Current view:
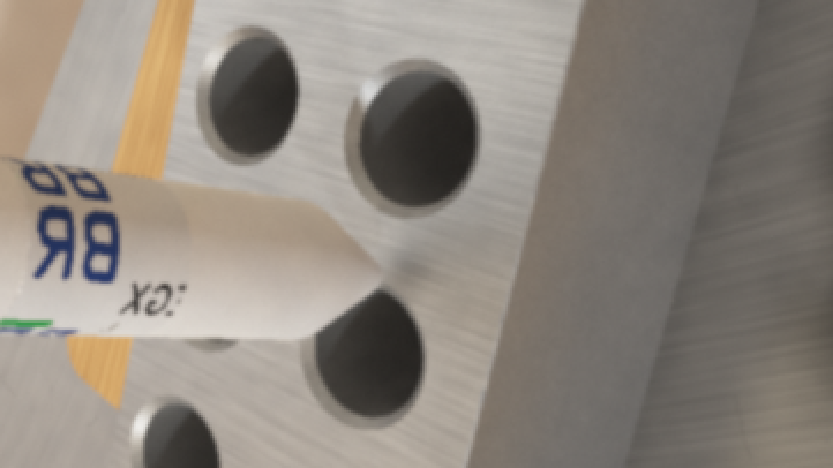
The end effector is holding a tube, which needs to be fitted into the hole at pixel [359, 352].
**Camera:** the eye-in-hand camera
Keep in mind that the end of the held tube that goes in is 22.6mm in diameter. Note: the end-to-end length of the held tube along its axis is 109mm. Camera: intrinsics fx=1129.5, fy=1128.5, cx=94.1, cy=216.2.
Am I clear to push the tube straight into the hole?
Not yet. Tilt the tube's rear end 5° toward the bottom of the picture, pivoting on its tip. Shift the tube 13.2 mm toward the bottom of the picture and 7.3 mm further from the camera. Then guide it straight in.
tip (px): (368, 275)
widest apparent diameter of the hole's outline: 133 px
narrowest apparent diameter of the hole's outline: 106 px
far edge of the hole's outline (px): (308, 356)
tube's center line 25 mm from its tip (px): (271, 267)
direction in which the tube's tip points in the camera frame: [0.77, 0.08, 0.63]
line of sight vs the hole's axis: 38°
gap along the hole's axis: 4.4 mm
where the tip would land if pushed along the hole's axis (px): (384, 274)
